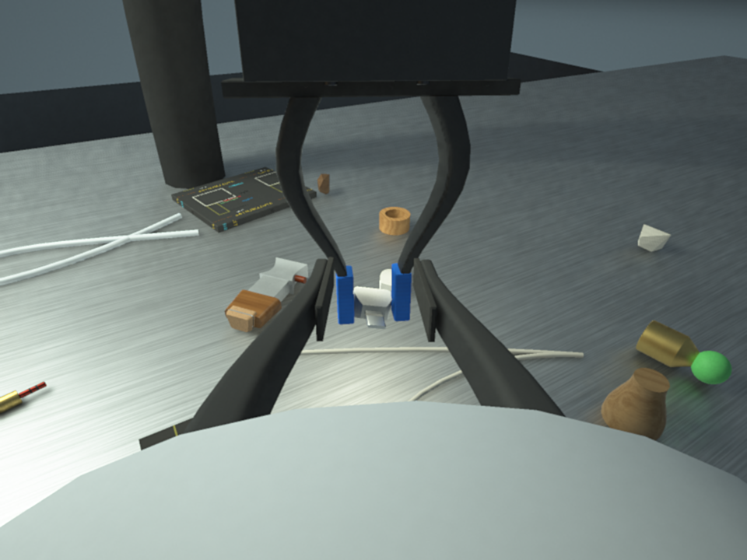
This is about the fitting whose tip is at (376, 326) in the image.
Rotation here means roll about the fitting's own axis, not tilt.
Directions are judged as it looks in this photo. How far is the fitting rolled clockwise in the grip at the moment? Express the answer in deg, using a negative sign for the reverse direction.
+10
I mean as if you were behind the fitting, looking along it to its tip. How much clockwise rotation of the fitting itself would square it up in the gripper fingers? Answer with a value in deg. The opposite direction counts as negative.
+10
